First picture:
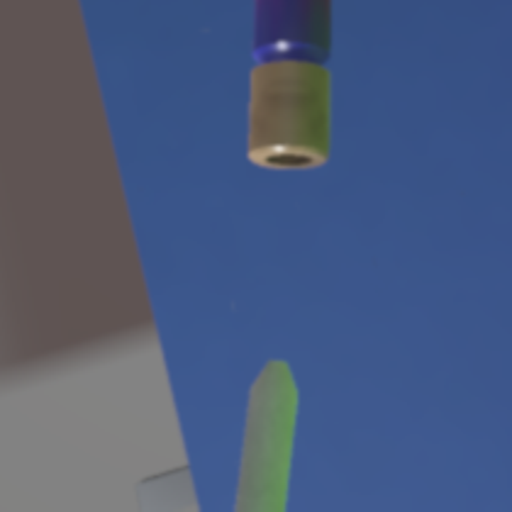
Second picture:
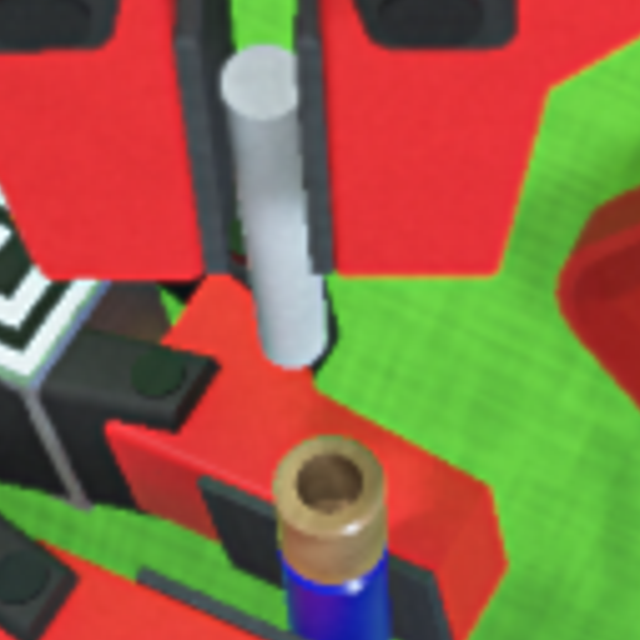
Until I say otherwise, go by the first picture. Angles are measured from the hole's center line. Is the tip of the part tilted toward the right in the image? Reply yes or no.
yes
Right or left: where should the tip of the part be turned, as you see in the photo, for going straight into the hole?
left
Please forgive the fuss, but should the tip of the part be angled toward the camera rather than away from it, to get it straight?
No
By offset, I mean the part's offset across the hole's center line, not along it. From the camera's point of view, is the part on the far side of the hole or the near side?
The near side
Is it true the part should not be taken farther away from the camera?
No
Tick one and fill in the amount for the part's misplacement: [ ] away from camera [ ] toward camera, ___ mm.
Toward camera, 1.6 mm
